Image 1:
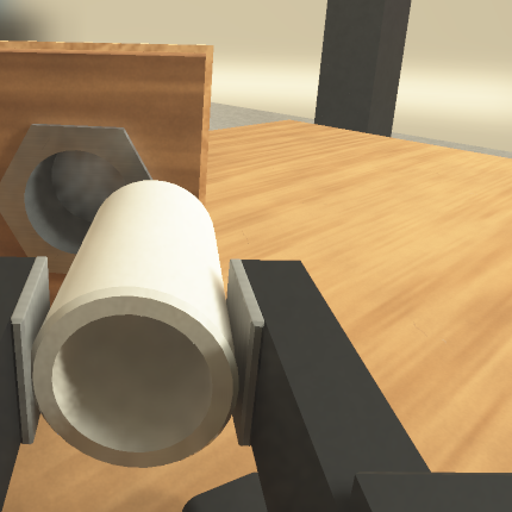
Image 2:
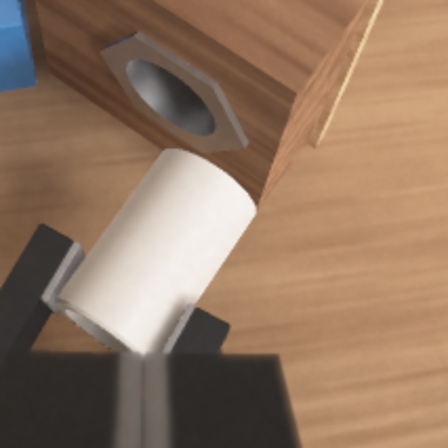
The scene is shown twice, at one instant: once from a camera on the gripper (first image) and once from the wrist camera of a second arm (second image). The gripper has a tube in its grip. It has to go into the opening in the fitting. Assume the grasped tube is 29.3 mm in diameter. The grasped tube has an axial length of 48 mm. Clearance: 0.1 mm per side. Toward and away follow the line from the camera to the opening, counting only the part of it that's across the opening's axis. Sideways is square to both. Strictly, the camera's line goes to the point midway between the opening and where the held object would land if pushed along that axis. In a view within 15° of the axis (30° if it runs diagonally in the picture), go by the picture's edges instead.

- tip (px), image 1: (152, 239)
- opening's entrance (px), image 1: (77, 203)
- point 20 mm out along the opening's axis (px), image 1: (54, 233)
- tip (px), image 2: (208, 184)
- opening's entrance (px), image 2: (170, 98)
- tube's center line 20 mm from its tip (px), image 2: (165, 245)
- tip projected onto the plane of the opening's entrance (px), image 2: (236, 147)
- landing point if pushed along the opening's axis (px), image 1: (158, 218)
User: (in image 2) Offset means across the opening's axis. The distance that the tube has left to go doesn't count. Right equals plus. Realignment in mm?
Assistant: -21.9 mm
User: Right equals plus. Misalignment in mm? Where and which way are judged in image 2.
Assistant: 21.9 mm
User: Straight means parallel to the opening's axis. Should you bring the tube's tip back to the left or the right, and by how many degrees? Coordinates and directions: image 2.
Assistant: The right, 2.7°
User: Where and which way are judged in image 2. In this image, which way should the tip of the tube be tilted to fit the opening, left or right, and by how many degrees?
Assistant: Right, 2.7 degrees
